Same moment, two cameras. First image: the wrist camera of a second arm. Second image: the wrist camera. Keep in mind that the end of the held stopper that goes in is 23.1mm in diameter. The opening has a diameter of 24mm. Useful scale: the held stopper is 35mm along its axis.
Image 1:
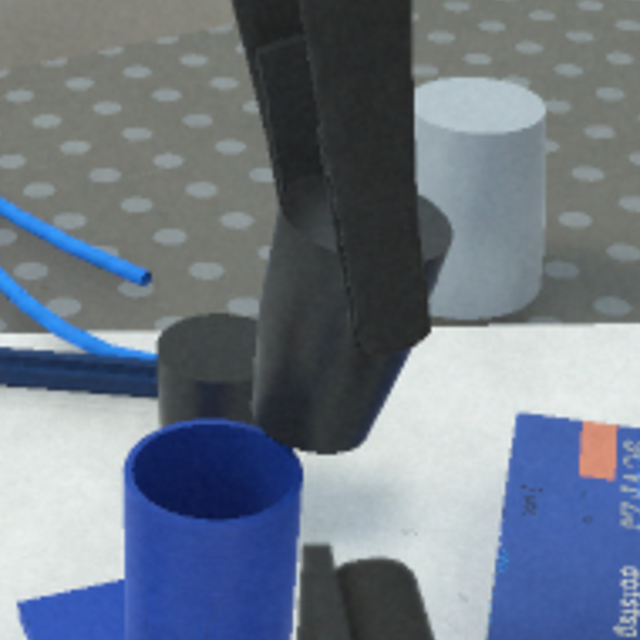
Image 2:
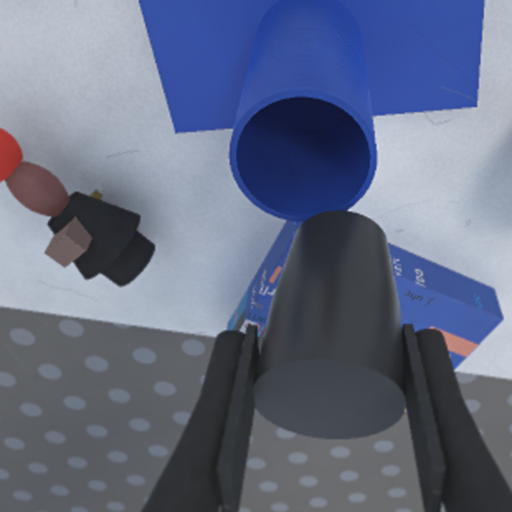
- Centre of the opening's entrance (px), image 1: (213, 470)
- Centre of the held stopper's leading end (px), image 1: (310, 416)
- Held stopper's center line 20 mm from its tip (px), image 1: (341, 306)
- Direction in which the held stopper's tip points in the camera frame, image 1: [-0.15, 0.77, 0.62]
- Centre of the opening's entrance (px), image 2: (303, 161)
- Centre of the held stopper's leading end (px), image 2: (340, 245)
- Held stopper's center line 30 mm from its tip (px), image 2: (330, 376)
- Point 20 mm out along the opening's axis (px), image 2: (300, 226)
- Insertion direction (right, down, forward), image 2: [-0.01, -0.67, 0.75]
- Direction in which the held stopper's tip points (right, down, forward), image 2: [0.07, -0.77, 0.64]
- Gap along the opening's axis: 2.2 mm
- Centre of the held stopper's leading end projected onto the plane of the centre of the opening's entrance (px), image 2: (340, 238)
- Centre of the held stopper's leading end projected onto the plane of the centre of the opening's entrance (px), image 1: (309, 428)
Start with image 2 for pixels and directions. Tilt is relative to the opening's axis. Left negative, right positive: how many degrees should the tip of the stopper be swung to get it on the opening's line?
-4.1°
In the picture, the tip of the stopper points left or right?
right
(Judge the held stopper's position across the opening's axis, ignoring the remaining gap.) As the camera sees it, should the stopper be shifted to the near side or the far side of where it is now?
the near side
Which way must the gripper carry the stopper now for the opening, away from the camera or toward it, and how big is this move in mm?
Toward the camera, 17.1 mm.
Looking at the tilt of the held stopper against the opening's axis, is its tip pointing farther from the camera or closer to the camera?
Closer
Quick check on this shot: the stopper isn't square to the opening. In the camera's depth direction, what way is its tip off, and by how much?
Toward the camera, 8.5°
